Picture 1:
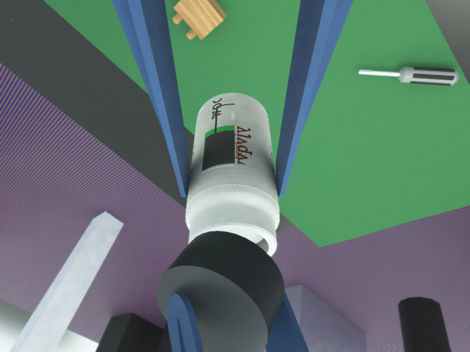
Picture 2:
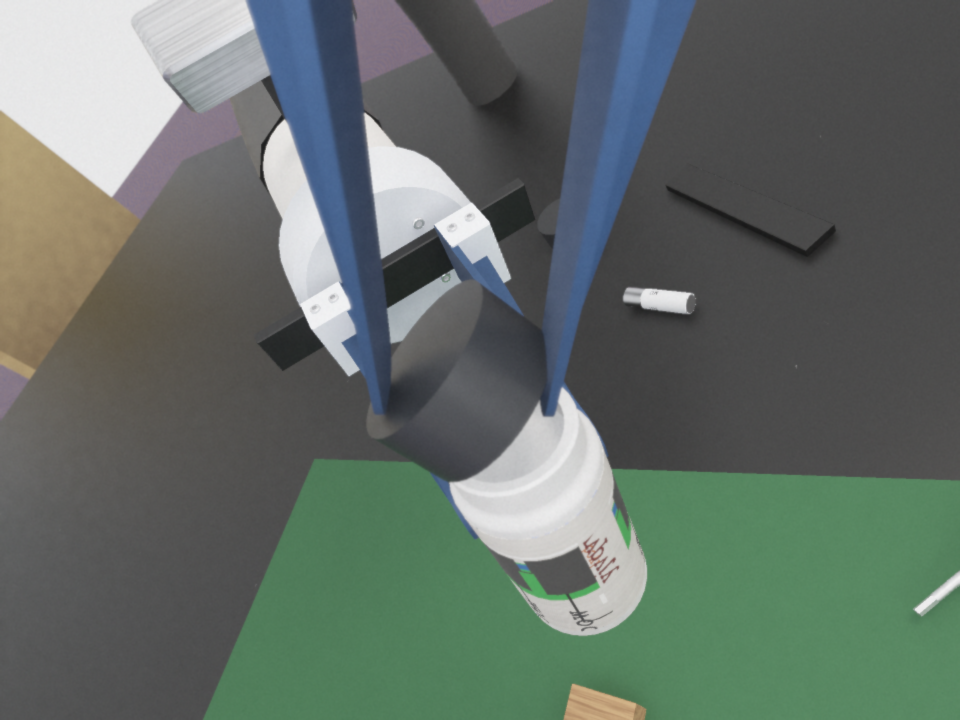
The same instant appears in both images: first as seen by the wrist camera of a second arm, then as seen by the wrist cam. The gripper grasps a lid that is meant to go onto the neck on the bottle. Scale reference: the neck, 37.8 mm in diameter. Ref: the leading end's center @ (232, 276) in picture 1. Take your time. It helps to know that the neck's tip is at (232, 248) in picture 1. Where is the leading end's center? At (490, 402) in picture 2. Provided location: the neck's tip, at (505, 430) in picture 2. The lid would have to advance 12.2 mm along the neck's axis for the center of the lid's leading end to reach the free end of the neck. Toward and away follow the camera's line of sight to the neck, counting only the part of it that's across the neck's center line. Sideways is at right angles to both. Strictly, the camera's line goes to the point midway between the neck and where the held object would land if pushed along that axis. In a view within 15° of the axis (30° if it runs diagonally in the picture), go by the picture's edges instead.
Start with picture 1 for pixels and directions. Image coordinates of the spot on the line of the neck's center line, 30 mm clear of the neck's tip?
(232, 321)

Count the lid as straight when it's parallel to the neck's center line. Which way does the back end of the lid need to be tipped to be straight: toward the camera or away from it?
The back end needs to be tipped away from the camera.

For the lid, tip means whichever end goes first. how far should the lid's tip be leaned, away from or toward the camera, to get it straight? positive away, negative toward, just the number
-21°

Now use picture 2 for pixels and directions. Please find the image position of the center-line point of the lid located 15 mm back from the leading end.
(442, 370)

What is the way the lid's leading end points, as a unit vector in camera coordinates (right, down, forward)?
[0.76, 0.53, 0.37]

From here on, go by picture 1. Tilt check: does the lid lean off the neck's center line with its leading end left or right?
Right

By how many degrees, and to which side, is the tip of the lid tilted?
23° to the right

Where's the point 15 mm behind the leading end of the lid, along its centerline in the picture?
(216, 303)

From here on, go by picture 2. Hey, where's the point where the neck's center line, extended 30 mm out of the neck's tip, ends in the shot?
(463, 354)

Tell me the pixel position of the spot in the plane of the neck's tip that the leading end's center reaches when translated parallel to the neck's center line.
(505, 431)

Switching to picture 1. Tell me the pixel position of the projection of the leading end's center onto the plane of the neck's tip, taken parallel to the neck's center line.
(232, 249)

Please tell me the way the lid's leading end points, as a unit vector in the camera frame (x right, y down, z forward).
[0.39, -0.42, 0.82]

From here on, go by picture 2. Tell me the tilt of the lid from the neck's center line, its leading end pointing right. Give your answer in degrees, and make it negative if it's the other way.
25

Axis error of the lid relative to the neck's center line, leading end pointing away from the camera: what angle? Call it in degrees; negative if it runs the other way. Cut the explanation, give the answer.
-19

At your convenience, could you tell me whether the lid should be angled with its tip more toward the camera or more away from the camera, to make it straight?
Away
